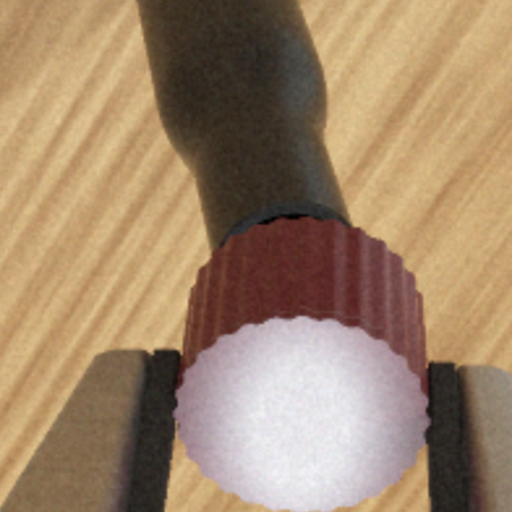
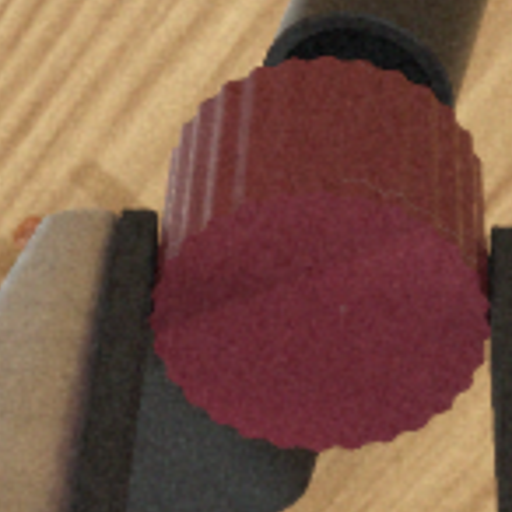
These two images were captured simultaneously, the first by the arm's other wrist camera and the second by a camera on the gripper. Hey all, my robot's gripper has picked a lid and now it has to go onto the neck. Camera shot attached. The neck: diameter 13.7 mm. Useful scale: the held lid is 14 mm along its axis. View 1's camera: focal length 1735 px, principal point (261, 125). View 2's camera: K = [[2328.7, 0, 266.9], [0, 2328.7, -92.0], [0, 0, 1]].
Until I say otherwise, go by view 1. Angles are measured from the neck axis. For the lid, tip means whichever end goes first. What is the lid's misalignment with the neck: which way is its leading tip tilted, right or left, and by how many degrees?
Right, 11 degrees

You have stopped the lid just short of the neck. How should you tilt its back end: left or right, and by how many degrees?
Right, 11°

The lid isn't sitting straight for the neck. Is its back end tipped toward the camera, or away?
Toward

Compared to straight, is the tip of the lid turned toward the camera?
No

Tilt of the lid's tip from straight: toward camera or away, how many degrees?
Away, 3°

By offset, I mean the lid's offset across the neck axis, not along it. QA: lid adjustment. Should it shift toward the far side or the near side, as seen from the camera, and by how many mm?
Far side, 0.9 mm
